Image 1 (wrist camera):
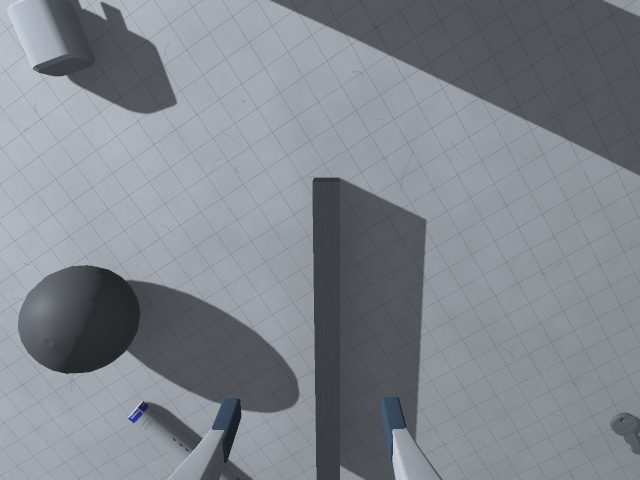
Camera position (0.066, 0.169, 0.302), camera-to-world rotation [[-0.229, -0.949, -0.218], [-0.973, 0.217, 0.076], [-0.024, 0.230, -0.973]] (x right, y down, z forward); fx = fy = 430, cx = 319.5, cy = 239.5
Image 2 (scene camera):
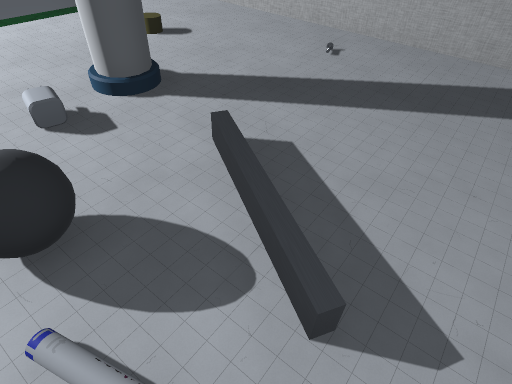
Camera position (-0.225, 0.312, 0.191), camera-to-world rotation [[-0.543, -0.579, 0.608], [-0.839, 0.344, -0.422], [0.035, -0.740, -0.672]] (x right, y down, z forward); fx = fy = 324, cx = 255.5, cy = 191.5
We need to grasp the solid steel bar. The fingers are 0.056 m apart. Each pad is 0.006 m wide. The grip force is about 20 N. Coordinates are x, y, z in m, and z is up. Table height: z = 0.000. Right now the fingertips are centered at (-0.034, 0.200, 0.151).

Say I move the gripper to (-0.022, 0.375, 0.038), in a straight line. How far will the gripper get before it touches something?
About 0.148 m
